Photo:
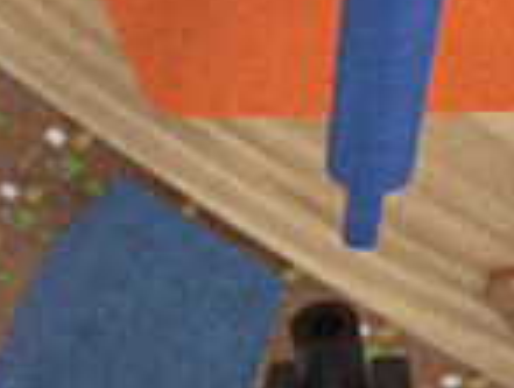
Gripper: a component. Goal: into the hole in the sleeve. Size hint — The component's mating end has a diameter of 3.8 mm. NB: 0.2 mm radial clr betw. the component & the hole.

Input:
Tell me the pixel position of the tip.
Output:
(359, 238)

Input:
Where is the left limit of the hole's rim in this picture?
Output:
(305, 327)

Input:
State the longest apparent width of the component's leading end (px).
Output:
36 px

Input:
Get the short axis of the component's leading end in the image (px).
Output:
24 px

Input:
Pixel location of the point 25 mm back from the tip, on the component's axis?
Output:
(386, 41)

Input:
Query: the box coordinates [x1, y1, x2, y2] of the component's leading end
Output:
[341, 226, 377, 251]

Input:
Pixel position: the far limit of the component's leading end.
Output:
(357, 226)

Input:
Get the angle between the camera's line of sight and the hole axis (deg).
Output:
43°

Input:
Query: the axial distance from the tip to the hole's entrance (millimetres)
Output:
11.6 mm

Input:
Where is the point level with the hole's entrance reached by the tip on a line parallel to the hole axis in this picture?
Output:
(369, 314)

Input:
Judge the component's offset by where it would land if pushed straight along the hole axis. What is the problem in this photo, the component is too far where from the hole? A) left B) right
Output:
B

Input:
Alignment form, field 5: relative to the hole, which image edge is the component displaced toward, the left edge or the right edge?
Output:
Right edge

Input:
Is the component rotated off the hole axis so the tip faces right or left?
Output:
Left

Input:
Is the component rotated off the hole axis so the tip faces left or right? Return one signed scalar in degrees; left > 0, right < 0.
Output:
11
